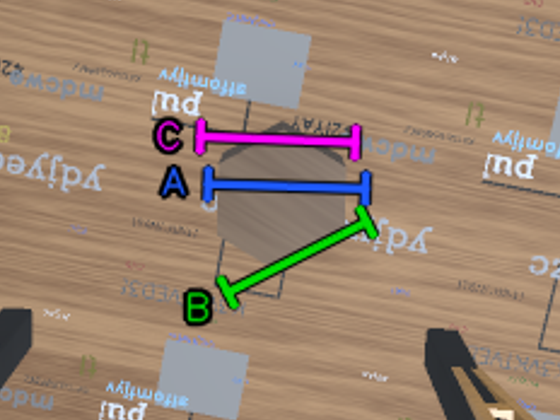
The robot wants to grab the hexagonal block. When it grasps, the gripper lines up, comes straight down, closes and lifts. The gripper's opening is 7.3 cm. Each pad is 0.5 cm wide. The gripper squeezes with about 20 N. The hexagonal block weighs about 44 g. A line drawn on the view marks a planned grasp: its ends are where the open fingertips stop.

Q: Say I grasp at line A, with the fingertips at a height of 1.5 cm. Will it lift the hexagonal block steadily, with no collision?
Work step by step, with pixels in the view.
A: Open fingertips: (208, 184) and (365, 188)
Way in: clear.
The fingers overlap it by 1.1 cm from their tips.
Width at the pads: 5.7 cm
Once gripped, the pads press on it head-on.
Weight: about 44 g
Center of mass: (281, 194), 0.5 cm horizontally from the middle of where it's gripped
The pads can hold that.
Answer: Yes
